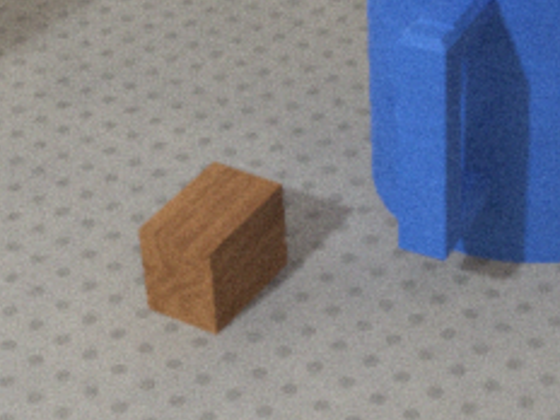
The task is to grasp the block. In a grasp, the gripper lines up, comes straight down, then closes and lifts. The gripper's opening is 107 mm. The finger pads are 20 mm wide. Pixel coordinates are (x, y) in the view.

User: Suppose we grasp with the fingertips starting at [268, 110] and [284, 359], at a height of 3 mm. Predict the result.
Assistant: It slips out as the fingers close.
